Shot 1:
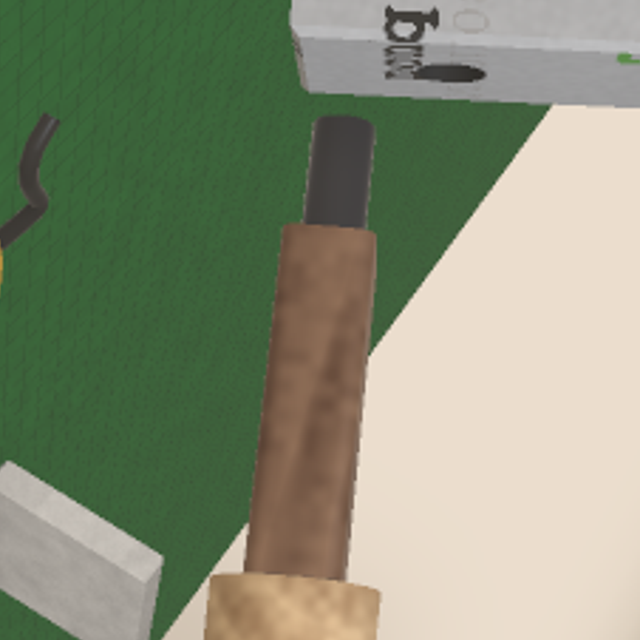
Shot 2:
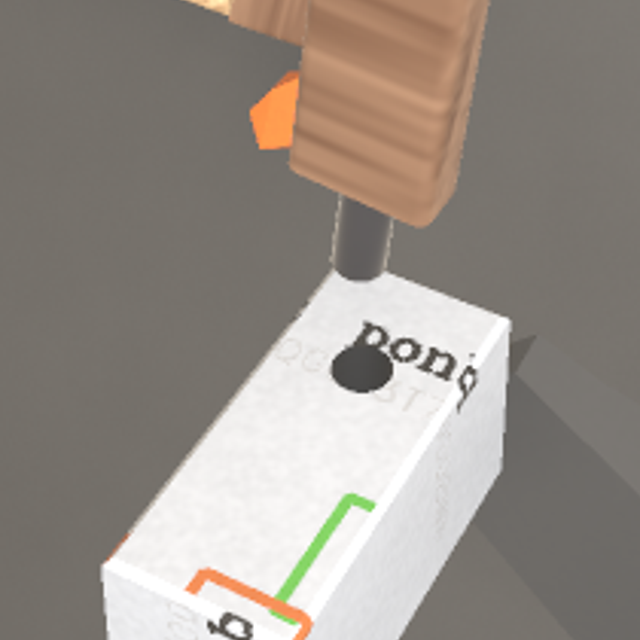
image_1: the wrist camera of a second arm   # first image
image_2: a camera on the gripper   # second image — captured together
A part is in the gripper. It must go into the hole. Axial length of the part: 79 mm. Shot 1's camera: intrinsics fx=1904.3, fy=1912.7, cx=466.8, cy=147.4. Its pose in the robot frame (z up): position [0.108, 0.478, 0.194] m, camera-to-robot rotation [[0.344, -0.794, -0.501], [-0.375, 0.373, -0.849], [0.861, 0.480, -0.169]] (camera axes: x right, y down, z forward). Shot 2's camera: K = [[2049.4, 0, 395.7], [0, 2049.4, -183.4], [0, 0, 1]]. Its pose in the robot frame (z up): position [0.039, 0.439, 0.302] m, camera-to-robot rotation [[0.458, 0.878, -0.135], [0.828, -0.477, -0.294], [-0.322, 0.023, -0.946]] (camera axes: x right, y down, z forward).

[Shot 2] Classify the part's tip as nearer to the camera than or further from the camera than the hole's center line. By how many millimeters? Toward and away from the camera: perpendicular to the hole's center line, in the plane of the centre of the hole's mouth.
7.5 mm further
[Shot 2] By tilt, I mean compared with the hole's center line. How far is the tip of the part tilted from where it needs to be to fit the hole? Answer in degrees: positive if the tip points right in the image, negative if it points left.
-6°
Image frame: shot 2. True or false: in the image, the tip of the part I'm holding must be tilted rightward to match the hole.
True
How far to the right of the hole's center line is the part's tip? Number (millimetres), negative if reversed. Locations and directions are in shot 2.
-0.3
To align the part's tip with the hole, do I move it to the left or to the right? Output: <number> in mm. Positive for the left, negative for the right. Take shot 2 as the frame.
-0.3
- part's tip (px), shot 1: (344, 125)
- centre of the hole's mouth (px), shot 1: (451, 73)
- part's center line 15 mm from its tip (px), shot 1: (319, 360)
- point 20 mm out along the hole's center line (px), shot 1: (436, 402)
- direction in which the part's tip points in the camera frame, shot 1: [0.08, -0.94, 0.32]
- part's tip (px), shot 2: (358, 262)
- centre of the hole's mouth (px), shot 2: (362, 368)
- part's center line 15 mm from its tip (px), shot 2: (383, 100)
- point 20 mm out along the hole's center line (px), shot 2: (364, 144)
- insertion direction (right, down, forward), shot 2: [-0.01, 0.85, 0.52]
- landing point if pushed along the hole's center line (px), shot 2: (358, 290)
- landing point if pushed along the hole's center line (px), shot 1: (347, 84)
